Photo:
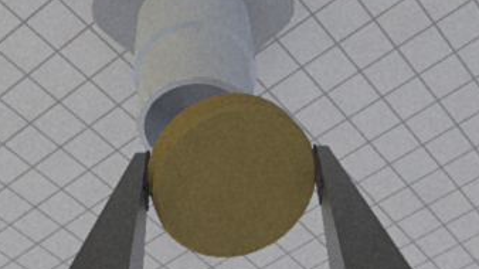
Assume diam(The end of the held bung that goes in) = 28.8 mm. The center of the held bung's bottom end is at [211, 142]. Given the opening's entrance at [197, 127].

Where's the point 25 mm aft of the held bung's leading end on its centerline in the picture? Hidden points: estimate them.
[236, 183]

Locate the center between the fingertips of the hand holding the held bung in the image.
[231, 157]

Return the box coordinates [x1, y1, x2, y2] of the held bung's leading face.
[165, 98, 256, 185]

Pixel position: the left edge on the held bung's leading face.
[165, 149]

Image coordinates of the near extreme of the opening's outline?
[194, 83]

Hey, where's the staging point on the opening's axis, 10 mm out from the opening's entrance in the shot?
[197, 150]

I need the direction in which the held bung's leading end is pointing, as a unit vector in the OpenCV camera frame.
[-0.25, -0.36, 0.90]

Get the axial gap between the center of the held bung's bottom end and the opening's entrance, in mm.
10 mm

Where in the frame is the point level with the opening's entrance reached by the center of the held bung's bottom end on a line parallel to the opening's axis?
[210, 120]

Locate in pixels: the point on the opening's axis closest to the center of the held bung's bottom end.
[197, 149]

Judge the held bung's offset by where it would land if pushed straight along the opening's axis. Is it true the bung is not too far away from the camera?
Yes

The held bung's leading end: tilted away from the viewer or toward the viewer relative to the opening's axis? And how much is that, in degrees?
Away, 15 deg

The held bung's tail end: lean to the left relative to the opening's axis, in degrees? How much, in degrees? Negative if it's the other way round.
-12

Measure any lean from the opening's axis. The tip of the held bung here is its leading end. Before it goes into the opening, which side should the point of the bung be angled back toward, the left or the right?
It should be angled back toward the right.

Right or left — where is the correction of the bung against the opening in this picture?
Left

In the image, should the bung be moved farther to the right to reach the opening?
No
